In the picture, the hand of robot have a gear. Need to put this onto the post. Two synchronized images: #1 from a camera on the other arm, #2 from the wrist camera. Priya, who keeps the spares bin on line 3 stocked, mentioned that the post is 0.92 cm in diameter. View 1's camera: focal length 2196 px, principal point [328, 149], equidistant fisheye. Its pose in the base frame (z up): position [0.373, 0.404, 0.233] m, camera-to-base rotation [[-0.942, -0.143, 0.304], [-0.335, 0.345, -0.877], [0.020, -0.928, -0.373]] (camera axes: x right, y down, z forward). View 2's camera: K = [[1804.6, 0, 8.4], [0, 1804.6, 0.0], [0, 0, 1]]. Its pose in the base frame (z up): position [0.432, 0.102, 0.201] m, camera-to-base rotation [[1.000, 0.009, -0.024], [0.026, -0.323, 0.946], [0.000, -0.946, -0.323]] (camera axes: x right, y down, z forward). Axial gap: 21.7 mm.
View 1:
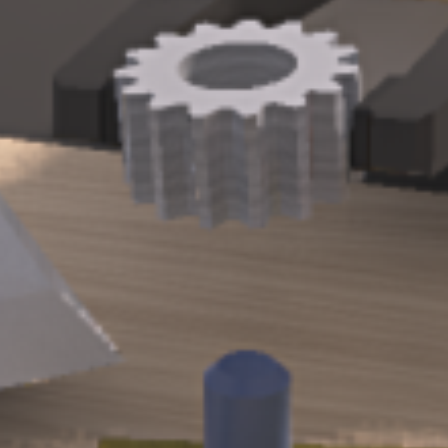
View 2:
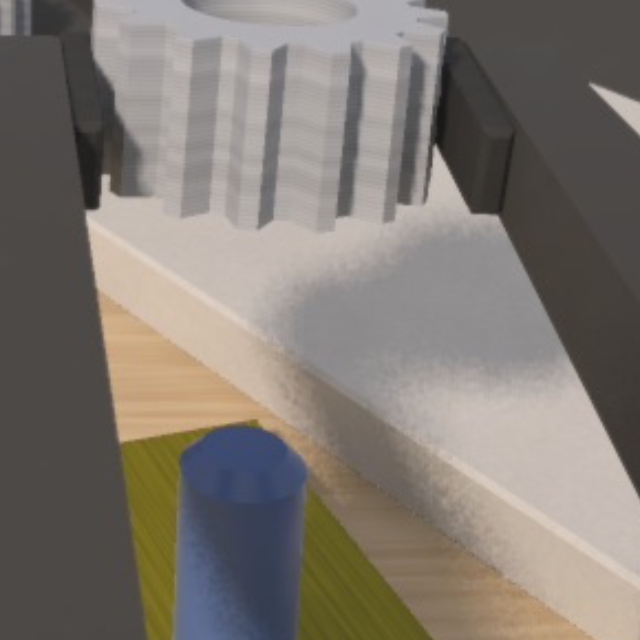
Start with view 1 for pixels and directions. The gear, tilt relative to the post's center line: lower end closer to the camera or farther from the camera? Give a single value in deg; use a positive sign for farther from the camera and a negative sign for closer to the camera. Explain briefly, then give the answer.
If it were straight, the gear would be seen about 67° from end-on
It's seen about 64° from end-on
Its top leans 67 - 64 = 3° closer to the camera, so its lower end points farther from the camera
So: 3

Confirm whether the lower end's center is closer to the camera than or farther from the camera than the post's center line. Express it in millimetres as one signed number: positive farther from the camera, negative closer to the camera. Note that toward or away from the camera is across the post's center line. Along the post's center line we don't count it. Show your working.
View 1: lower end at [244, 174], post at [247, 364]
View 2: lower end at [255, 168], post at [243, 448]
Let g be the gap along the axis, d the offset away from view 1's camera, and s the offset to the right in view 1
s ≈ -0.4 mm
In view 1 it looks 18.8 mm out along the axis: 0.89 g + 0.46 d = 18.8
In view 2 it looks 18.8 mm out along the axis: 0.84 g - 0.47 d - 0.26 s = 18.8
Solving: g = 21.7 mm, d = -1.1 mm
So: -1.1

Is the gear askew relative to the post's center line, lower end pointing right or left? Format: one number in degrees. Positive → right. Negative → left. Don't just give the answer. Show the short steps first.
Lower end at [244, 174]
10 mm back along its center line: [238, 82]
If it were straight, that would be at [245, 79]
The difference has a component of 6.9 px left
At about 10.26 px/mm, that's 6.9 / 10.26 = 0.7 mm
Its top leans asin(0.7 / 10) = 4° that way, so its lower end points right
So: 4
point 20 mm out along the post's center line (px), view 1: [248, 186]
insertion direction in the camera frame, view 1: [-0.02, 0.93, 0.37]
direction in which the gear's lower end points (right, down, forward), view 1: [0.04, 0.90, 0.43]
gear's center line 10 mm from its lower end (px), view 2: [266, 28]
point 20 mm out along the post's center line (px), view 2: [255, 196]
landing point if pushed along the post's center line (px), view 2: [241, 440]
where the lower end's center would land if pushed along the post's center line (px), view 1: [243, 368]

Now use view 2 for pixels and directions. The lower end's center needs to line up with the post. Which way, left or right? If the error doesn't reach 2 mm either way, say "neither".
neither
